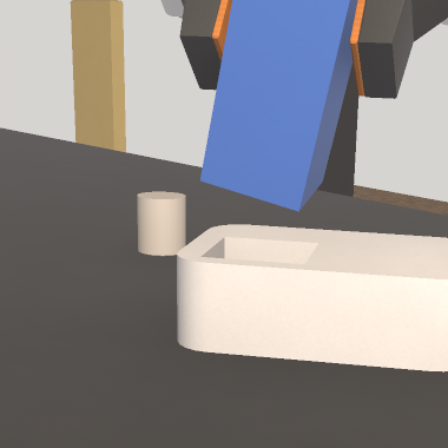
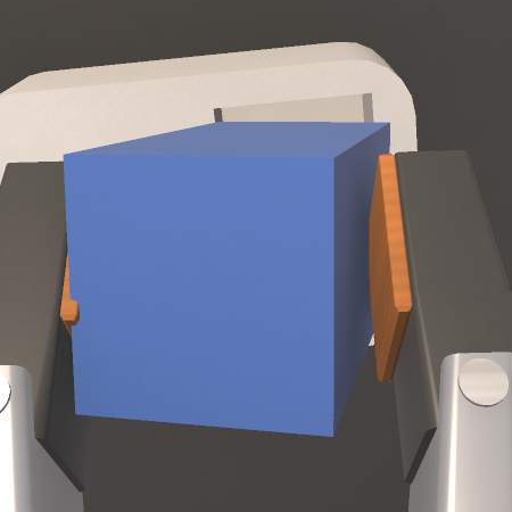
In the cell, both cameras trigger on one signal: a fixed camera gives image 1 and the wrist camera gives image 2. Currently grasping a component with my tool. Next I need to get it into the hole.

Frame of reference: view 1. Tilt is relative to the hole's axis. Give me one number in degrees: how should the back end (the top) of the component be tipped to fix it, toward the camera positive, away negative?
-12°

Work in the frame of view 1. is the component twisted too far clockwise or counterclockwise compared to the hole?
clockwise

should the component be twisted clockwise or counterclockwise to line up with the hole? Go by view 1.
counterclockwise

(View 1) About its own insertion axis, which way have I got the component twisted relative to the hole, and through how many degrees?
Clockwise, through 4 degrees.

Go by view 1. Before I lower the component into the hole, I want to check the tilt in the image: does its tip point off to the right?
No

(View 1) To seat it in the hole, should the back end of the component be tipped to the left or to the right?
left

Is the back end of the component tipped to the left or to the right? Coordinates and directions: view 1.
right
